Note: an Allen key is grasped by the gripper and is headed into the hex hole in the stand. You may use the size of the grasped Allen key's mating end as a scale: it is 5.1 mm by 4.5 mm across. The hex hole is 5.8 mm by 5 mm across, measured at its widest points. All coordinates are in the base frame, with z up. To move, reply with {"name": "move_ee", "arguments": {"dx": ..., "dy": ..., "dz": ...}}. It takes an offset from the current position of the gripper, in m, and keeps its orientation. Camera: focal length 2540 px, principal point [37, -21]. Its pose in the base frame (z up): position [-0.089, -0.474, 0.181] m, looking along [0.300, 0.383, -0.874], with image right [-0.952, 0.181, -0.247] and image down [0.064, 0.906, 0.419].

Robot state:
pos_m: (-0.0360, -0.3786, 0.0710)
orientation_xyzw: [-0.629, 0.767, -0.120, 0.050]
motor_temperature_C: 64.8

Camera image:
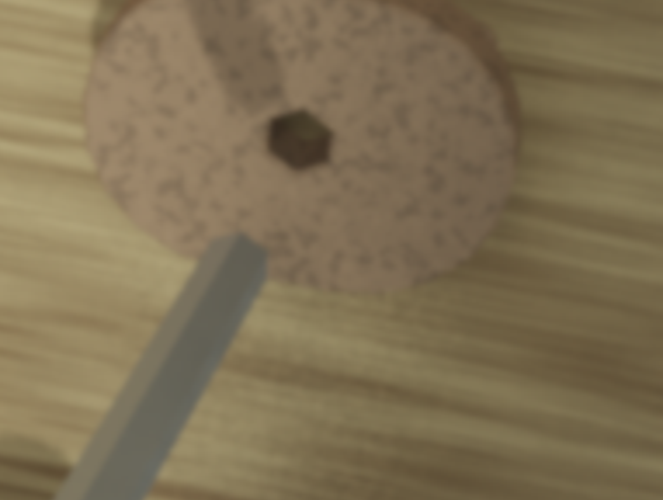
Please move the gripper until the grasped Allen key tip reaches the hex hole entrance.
{"name": "move_ee", "arguments": {"dx": -0.0027, "dy": -0.0025, "dz": -0.0132}}

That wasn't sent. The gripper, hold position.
{"name": "move_ee", "arguments": {"dx": 0.0000, "dy": 0.0000, "dz": 0.0000}}
